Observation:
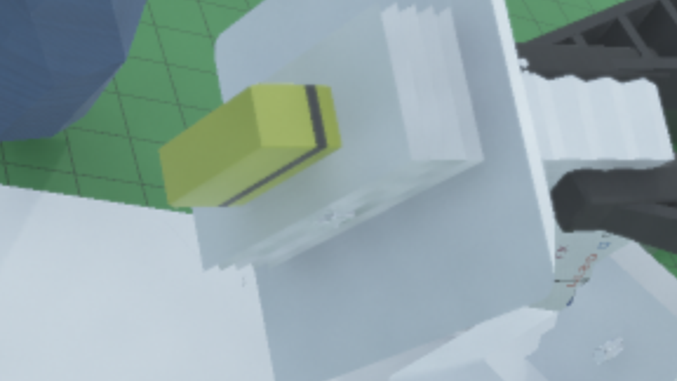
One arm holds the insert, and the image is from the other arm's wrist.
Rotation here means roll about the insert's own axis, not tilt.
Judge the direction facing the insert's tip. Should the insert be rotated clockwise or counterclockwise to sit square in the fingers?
counterclockwise

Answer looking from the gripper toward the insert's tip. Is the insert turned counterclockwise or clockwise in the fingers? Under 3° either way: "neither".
counterclockwise

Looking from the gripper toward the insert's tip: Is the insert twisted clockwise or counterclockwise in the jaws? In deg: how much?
counterclockwise, 22°
